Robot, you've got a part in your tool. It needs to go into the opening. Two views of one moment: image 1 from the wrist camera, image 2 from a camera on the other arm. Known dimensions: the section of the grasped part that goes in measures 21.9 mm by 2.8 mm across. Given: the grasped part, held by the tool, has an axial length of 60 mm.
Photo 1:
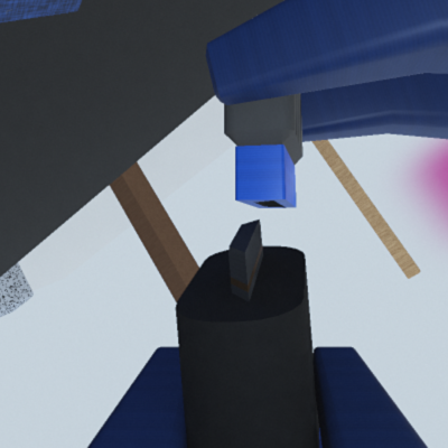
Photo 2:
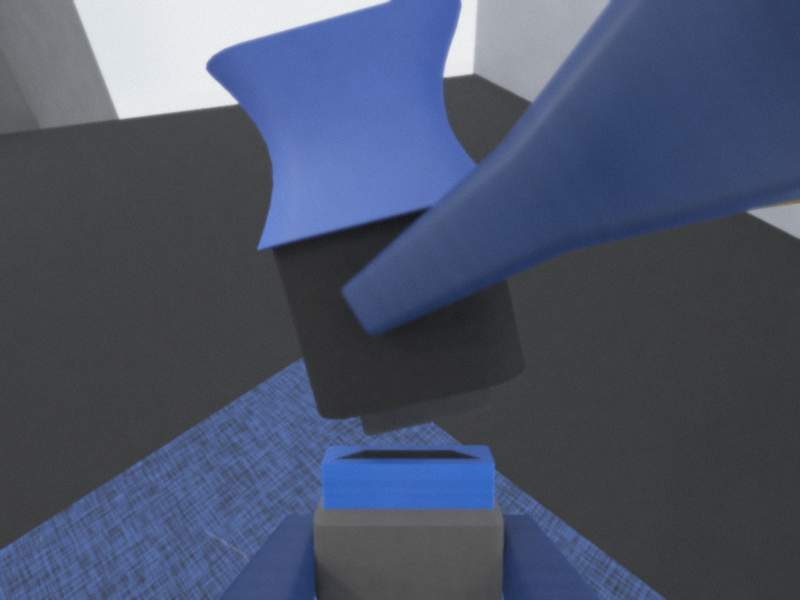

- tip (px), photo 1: [244, 234]
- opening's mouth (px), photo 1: [270, 204]
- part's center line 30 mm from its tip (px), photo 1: [260, 431]
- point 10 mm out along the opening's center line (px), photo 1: [271, 270]
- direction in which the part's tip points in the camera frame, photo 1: [-0.08, -1.00, 0.00]
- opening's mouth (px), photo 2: [407, 454]
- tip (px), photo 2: [429, 419]
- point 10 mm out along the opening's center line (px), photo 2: [407, 394]
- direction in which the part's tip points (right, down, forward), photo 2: [0.24, 0.96, 0.14]
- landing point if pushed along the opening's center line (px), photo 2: [429, 445]
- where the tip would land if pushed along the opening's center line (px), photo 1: [243, 203]
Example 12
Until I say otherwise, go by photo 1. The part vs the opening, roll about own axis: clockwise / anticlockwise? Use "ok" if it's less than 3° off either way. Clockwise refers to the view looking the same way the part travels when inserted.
ok
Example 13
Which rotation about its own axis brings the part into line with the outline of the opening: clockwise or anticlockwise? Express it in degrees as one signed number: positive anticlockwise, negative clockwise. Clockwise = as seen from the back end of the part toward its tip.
1
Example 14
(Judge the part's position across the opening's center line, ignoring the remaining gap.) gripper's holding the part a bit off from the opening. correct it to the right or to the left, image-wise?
to the right
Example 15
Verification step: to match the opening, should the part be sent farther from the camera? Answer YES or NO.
YES
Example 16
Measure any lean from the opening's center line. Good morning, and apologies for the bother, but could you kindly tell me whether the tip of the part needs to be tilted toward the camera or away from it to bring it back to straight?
Away
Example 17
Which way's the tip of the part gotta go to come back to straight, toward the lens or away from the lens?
Away
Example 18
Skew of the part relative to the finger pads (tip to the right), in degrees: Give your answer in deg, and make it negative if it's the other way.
-4
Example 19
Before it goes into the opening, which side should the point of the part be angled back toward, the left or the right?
It should be angled back toward the right.
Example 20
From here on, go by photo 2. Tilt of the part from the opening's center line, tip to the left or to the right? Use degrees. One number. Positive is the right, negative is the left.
13
